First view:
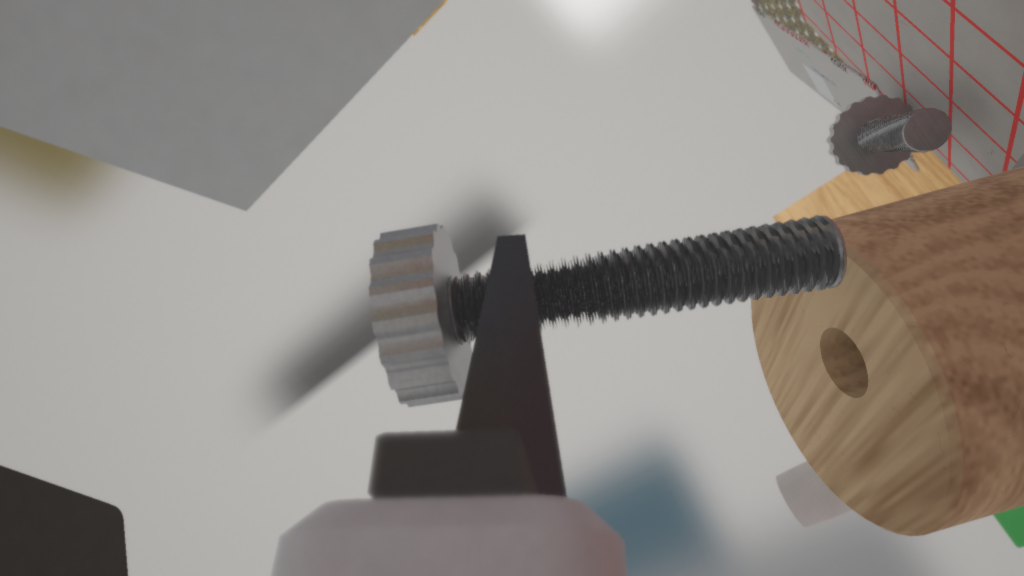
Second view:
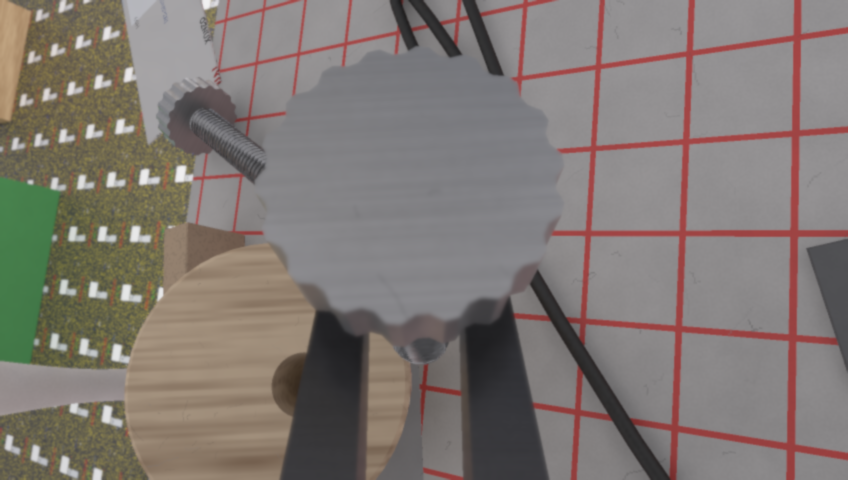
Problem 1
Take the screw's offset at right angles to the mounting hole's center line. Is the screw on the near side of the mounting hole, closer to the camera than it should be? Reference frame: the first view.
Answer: Yes

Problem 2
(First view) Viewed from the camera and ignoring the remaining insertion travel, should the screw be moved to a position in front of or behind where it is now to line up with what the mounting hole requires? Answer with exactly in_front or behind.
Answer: behind

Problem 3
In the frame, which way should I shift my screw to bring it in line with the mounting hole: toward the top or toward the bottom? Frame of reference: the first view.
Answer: bottom

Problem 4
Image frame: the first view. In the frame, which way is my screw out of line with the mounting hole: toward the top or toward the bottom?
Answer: top

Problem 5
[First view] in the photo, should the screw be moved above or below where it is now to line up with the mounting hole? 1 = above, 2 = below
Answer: 2

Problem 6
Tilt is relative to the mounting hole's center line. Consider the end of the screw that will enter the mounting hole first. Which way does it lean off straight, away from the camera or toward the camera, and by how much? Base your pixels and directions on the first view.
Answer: Toward the camera, 4.7°

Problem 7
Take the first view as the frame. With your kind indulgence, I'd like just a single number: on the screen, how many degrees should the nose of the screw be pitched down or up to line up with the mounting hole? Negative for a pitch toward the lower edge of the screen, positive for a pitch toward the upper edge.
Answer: +7.2°

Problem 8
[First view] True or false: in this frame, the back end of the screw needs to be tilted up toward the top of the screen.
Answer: False

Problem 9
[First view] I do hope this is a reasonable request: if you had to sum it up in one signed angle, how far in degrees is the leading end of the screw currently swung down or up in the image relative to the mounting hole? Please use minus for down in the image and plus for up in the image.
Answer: -7.2°
